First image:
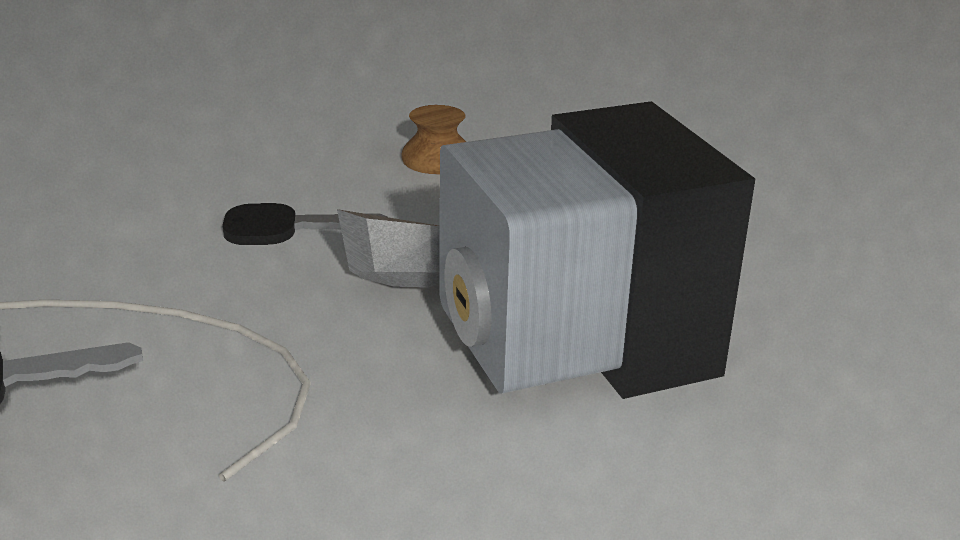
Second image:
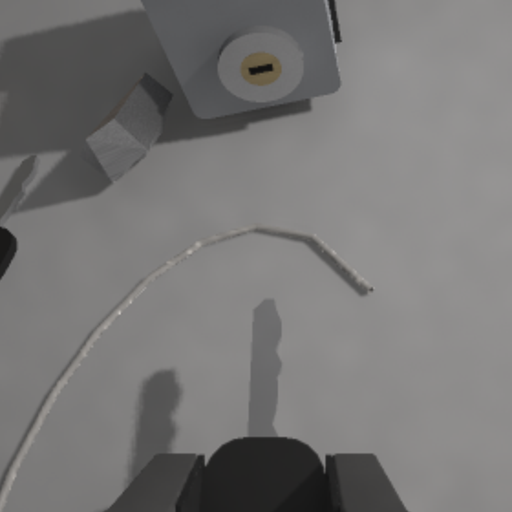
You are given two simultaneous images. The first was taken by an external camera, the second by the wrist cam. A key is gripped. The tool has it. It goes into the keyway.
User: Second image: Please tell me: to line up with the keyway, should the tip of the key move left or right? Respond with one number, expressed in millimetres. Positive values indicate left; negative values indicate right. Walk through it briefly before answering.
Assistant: Tip at (269, 301), keyway at (261, 69)
Gap along the axis ≈ 88.6 mm
Pushed straight in, it lands at (260, 67)
Its miss has a component of 0.5 px left
Scale that way ≈ 3.04 px/mm
Offset = 0.5 / 3.04 = 0.2 mm
So: -0.2
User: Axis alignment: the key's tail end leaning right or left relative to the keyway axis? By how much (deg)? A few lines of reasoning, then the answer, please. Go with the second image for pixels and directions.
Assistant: Tip at (269, 301)
30 mm back along its center line: (266, 421)
If it were straight, that would be at (274, 420)
The difference has a component of 8.3 px left
At about 4.58 px/mm, that's 8.3 / 4.58 = 1.8 mm
Its tail end leans asin(1.8 / 30) = 3° that way, so its tip points right
So: Left, 3°
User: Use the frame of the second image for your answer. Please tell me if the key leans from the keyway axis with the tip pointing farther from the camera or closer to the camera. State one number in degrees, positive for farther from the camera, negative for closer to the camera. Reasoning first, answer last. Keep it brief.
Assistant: If it were straight, the key would be seen about 60° from end-on
It's seen about 61° from end-on
Its tail end leans 61 - 60 = 1° farther from the camera, so its tip points closer to the camera
So: -1
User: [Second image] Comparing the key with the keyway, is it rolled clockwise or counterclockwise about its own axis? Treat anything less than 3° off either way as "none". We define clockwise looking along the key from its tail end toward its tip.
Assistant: Clockwise
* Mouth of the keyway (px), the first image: (461, 297)
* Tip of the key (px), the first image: (142, 354)
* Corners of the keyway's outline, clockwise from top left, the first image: (456, 286), (466, 300), (466, 309), (456, 295)
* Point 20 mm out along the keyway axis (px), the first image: (394, 310)
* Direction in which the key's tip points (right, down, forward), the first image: [0.95, -0.14, 0.26]
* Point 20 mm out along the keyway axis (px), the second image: (262, 111)
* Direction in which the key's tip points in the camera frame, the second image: [0.00, -0.82, 0.57]
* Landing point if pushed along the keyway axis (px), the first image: (461, 295)
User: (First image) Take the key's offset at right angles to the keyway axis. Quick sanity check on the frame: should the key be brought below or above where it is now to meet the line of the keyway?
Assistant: Below
